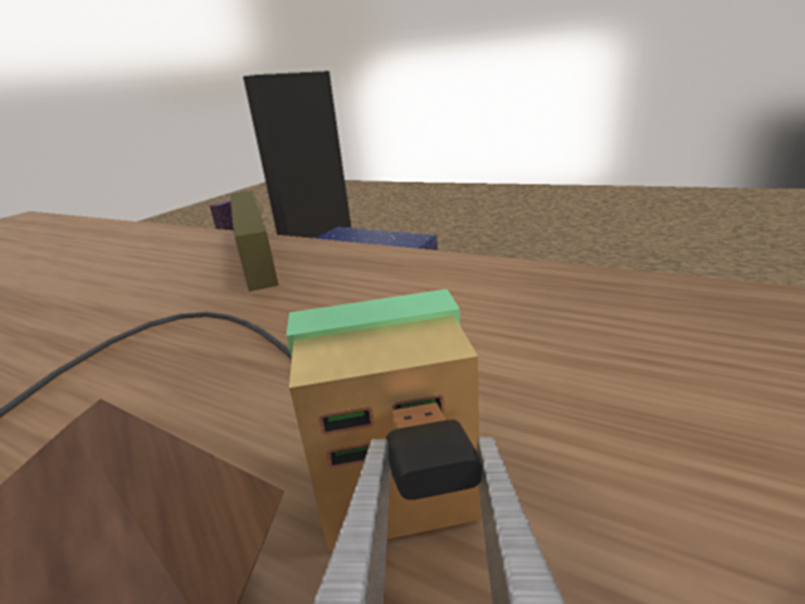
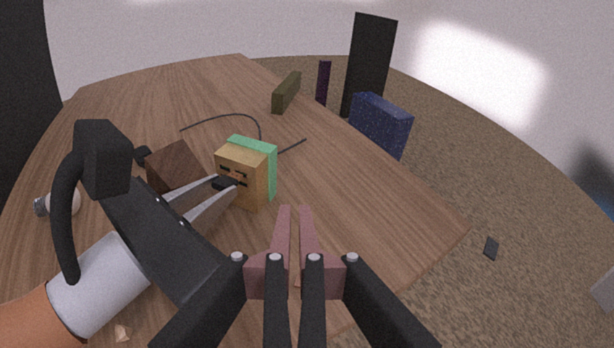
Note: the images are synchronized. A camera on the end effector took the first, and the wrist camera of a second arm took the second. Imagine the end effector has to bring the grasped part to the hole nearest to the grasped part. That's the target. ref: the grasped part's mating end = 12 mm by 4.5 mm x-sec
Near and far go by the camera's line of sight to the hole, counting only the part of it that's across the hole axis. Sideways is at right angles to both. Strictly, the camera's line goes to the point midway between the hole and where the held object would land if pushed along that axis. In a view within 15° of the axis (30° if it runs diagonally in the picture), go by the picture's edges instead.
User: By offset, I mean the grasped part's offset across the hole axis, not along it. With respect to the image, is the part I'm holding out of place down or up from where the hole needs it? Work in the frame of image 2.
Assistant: up
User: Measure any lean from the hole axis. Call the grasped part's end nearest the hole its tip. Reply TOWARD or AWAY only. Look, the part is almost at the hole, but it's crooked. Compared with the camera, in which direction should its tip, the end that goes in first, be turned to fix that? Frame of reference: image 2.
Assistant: TOWARD
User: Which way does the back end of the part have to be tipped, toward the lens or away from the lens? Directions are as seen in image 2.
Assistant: Away from the lens
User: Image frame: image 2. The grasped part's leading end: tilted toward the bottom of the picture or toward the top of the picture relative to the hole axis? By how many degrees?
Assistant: 7° down
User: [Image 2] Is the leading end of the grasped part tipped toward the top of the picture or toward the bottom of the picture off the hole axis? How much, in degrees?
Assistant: 7° down
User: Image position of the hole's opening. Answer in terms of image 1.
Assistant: (418, 408)
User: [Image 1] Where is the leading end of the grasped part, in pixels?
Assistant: (415, 414)
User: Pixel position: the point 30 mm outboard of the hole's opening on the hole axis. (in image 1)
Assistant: (445, 495)
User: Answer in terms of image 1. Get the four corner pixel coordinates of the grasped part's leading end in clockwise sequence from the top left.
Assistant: (391, 410), (436, 402), (438, 417), (393, 425)
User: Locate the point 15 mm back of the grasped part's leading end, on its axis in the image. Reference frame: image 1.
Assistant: (426, 442)
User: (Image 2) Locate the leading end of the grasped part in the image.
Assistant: (237, 174)
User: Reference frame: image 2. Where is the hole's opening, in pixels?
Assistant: (241, 174)
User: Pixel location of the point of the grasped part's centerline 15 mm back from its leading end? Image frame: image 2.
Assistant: (228, 181)
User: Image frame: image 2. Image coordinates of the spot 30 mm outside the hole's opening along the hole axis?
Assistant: (223, 193)
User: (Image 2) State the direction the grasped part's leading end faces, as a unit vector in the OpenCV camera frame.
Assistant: [0.34, -0.37, 0.86]
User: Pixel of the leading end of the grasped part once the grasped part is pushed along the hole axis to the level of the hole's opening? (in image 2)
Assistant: (239, 172)
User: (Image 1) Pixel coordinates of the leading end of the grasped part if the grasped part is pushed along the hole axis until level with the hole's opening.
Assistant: (412, 405)
